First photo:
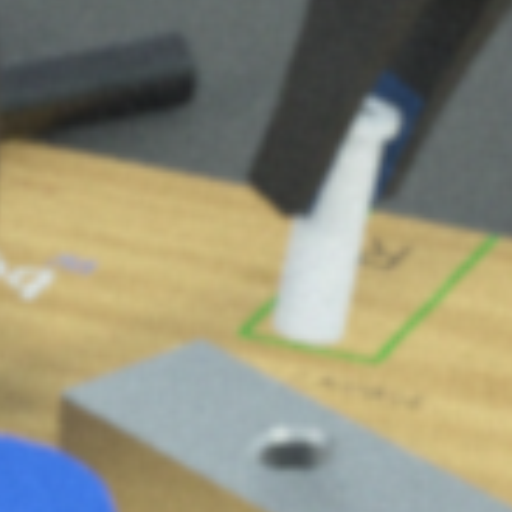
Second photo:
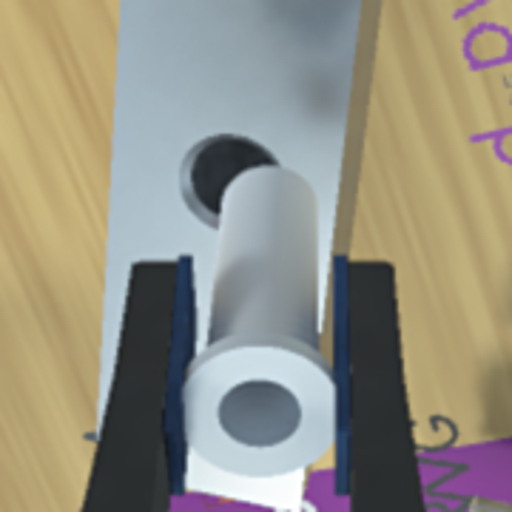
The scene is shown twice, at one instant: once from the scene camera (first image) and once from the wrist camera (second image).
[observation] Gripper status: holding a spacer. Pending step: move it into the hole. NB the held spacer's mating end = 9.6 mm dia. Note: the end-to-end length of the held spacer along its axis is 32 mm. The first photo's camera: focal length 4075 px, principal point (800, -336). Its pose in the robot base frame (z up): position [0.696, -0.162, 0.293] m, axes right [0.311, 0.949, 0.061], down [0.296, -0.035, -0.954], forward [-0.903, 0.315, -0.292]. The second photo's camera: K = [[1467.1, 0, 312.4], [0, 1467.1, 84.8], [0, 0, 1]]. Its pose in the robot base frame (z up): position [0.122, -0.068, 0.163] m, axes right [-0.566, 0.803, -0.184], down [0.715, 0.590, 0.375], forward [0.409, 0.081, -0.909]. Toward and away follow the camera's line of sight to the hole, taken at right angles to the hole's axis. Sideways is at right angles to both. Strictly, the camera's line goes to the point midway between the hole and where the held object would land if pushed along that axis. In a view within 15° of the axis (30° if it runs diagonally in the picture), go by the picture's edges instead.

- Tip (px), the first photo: (307, 328)
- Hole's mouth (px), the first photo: (294, 449)
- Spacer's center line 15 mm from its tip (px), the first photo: (328, 226)
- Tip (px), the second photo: (270, 208)
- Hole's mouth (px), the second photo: (232, 184)
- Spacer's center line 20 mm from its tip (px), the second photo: (264, 324)
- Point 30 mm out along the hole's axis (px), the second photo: (155, 328)
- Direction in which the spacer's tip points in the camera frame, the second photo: [0.00, -0.43, 0.90]
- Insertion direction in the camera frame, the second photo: [0.18, -0.37, 0.91]
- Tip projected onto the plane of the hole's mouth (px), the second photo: (297, 149)
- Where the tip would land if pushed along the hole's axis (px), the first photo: (304, 419)
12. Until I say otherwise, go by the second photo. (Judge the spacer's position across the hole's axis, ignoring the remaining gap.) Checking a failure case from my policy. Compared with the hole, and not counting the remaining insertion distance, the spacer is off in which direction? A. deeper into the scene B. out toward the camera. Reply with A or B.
B
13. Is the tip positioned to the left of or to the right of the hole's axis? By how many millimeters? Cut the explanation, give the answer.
4.6 mm right
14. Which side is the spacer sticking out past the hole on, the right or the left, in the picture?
right
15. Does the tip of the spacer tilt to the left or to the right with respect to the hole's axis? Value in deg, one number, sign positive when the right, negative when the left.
-11
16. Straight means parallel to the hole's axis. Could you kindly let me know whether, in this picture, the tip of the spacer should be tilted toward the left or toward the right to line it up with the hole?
The tip should be tilted toward the right.
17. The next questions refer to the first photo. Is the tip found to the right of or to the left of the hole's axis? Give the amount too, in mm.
1.4 mm right
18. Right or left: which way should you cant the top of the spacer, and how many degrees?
Left, 9 degrees
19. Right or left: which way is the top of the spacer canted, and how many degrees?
Right, 9 degrees
